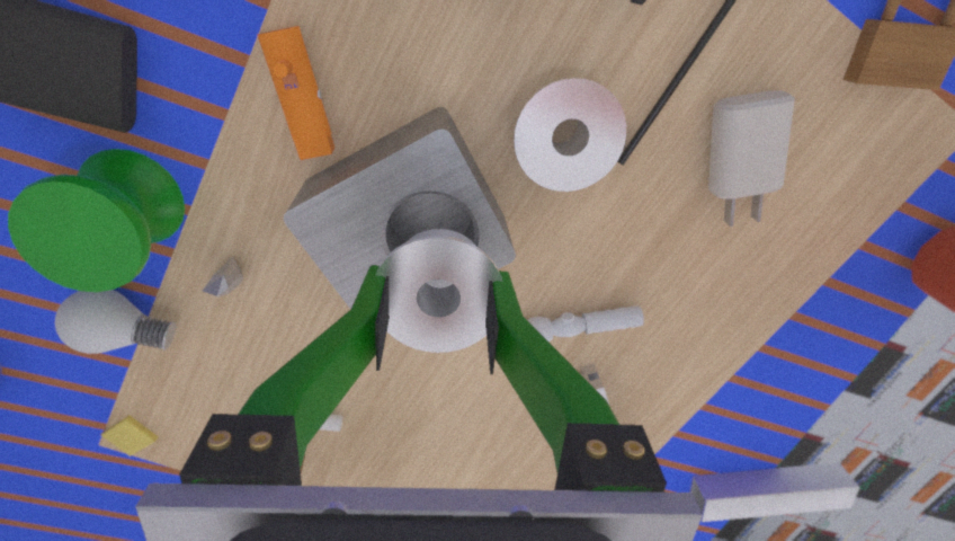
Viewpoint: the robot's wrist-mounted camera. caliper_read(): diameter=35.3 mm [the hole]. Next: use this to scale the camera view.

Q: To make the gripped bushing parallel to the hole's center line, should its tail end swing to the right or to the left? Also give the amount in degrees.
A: 2 deg right

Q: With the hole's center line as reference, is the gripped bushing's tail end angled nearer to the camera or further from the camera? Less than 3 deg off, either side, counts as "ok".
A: ok

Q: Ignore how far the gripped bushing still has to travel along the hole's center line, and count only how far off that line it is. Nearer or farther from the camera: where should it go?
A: nearer

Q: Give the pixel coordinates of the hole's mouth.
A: (430, 237)

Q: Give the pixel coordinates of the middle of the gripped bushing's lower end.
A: (439, 270)

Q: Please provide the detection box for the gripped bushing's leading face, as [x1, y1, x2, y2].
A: [395, 229, 484, 308]

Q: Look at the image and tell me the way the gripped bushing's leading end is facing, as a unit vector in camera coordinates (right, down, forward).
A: [-0.04, -0.47, 0.88]

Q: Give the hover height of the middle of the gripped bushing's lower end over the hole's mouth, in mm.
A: 17.1

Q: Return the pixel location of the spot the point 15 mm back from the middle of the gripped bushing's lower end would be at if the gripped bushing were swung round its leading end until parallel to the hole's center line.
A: (440, 290)

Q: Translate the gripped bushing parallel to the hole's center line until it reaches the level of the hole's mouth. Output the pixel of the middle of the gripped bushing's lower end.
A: (439, 249)

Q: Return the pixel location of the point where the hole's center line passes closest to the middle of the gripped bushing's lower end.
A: (430, 257)
